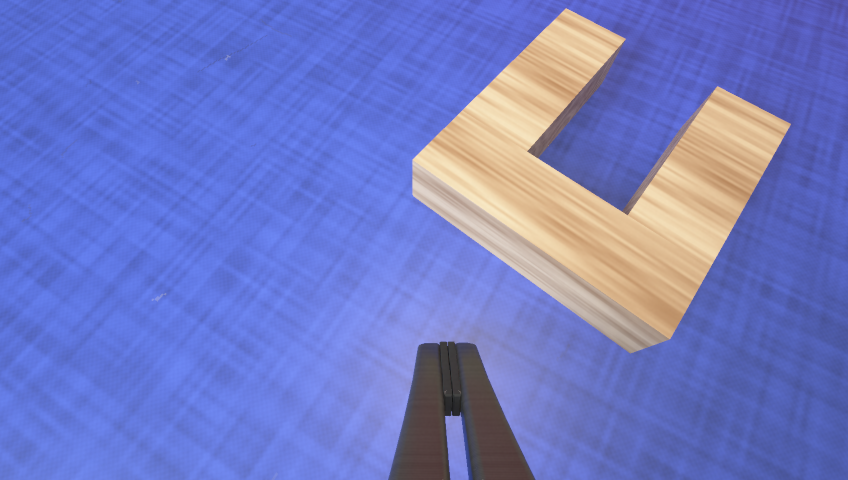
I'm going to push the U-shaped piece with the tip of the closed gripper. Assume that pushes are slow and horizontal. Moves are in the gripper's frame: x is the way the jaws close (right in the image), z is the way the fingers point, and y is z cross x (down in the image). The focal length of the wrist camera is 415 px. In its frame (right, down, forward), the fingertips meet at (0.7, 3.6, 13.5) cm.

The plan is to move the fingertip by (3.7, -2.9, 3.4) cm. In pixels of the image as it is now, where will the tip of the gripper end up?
(543, 227)

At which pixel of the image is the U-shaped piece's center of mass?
(586, 171)

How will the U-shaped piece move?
It slides along with almost no turn.

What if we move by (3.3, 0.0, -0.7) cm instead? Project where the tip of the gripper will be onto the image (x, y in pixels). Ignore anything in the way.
(555, 366)

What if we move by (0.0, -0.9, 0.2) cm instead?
(447, 324)
